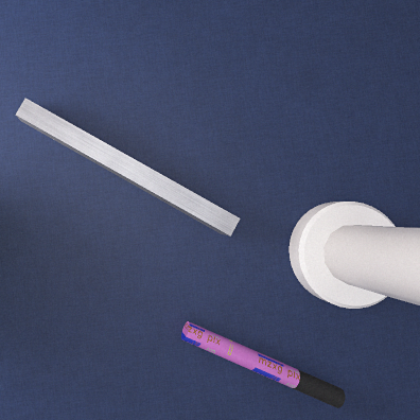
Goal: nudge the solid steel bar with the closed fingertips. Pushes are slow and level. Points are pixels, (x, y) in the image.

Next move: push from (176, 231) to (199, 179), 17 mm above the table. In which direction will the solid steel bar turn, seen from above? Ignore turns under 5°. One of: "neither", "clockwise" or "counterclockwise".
counterclockwise
